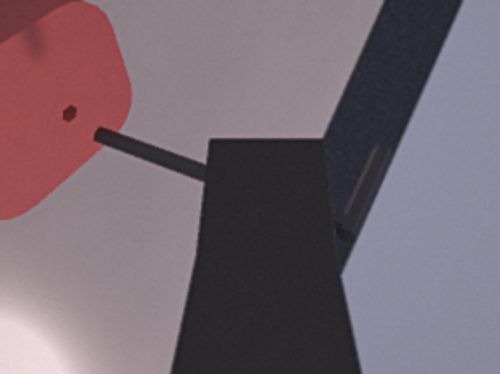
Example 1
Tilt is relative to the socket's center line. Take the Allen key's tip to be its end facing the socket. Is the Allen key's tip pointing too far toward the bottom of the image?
Yes
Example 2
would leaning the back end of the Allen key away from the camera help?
no
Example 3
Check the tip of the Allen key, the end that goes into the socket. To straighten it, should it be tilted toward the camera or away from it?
Away from it
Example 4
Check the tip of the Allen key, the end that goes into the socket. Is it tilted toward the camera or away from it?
Toward the camera
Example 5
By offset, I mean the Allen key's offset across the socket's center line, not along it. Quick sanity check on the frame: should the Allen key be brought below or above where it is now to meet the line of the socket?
Above
